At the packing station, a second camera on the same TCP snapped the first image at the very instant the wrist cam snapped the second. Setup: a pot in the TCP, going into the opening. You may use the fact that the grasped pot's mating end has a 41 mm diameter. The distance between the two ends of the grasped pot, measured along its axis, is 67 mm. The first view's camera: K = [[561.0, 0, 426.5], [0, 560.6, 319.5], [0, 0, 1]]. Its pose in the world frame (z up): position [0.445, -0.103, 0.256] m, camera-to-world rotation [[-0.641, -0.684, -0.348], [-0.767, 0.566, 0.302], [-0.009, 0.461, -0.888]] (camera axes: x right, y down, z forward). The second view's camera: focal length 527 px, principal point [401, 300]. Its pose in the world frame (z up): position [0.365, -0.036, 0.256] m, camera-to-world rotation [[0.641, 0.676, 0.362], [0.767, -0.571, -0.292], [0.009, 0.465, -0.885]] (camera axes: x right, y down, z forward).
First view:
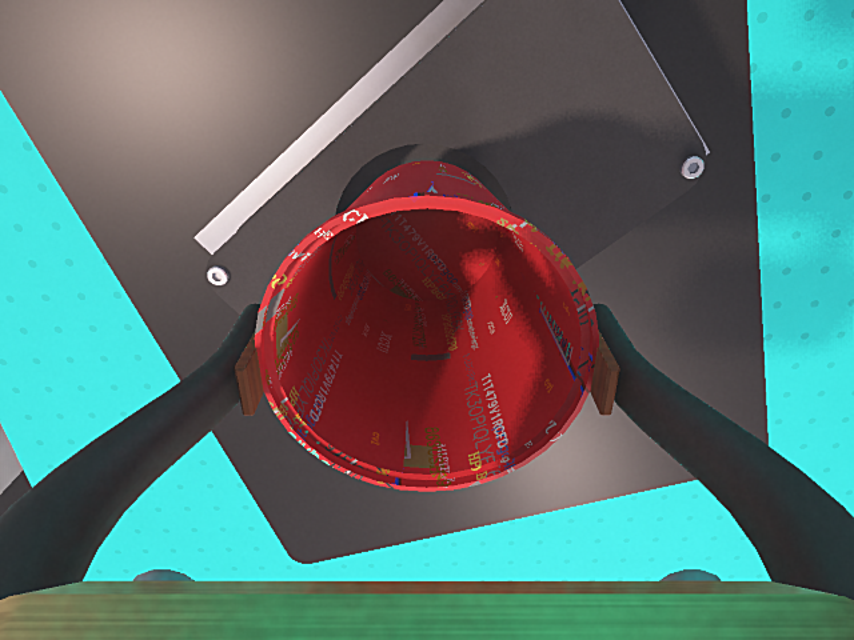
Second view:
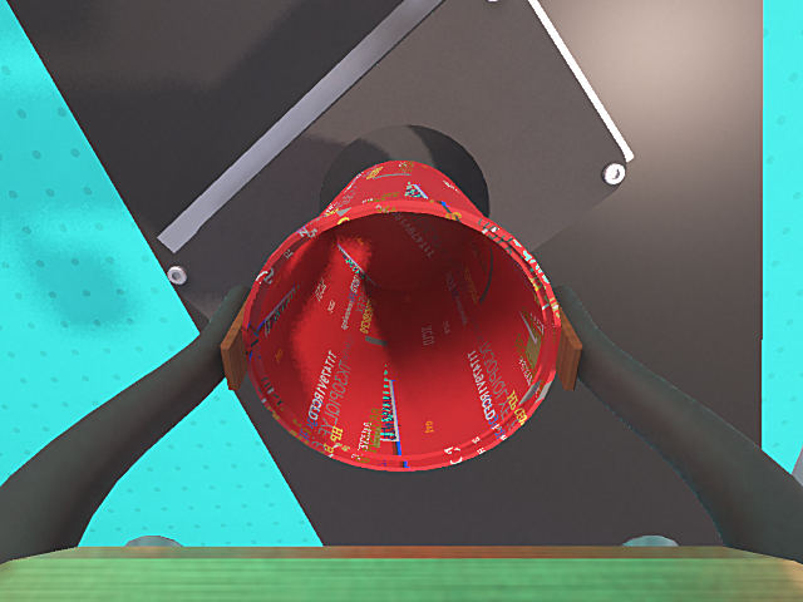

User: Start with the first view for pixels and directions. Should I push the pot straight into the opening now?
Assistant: Yes. It's lined up and straight, so guide it straight in.
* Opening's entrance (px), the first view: [423, 236]
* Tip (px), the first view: [426, 235]
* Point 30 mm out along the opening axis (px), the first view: [422, 277]
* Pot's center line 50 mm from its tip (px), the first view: [426, 319]
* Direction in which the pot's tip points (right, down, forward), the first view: [0.00, -0.46, 0.89]
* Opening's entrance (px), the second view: [404, 213]
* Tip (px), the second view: [401, 230]
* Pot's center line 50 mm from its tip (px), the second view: [401, 311]
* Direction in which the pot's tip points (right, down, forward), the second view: [0.00, -0.46, 0.89]
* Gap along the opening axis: 7 mm
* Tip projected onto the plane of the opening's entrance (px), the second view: [401, 221]
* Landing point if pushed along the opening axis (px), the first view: [427, 227]
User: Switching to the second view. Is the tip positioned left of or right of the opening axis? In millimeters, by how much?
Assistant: Left, 1 mm
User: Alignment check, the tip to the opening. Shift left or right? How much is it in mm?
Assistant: Right, 1 mm
